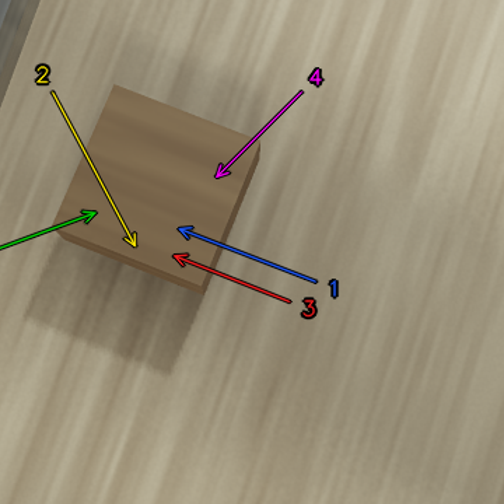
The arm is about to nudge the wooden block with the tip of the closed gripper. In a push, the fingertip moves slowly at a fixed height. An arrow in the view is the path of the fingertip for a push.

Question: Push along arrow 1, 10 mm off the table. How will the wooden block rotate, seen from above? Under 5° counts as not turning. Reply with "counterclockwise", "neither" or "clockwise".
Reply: clockwise
